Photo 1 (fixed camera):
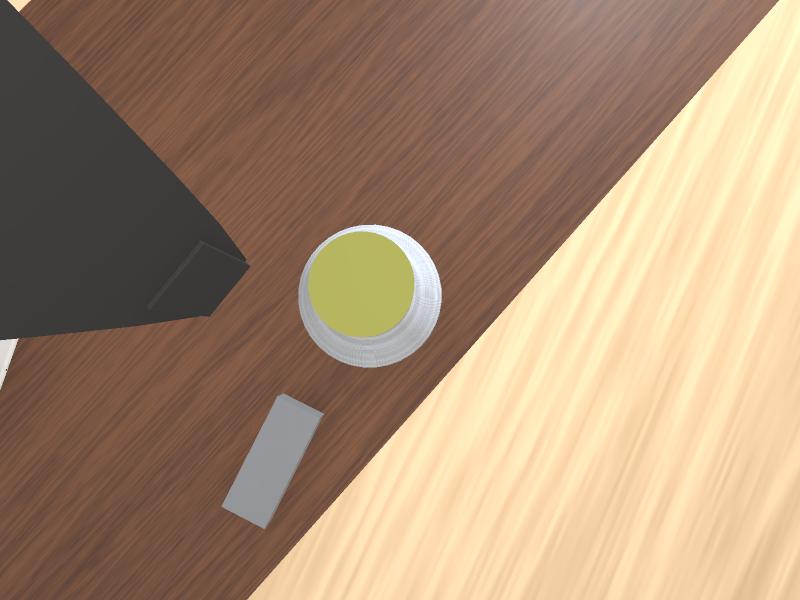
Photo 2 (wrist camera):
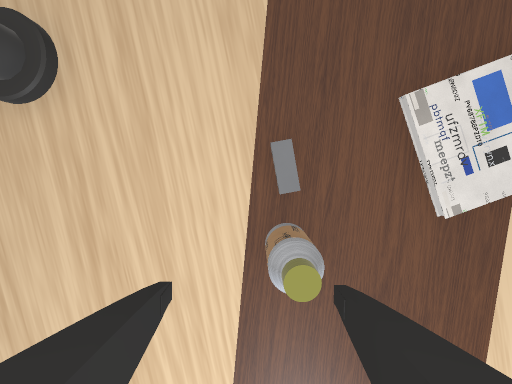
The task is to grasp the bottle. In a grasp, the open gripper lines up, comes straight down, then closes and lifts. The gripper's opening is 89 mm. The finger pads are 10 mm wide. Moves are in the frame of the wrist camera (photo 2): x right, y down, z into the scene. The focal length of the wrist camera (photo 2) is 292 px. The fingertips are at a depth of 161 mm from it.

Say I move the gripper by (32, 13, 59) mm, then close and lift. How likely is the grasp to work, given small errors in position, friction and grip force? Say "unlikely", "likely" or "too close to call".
likely

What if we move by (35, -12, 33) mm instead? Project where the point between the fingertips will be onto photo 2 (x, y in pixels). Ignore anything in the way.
(306, 256)

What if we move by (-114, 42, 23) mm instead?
(71, 347)

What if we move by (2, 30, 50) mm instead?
(256, 309)
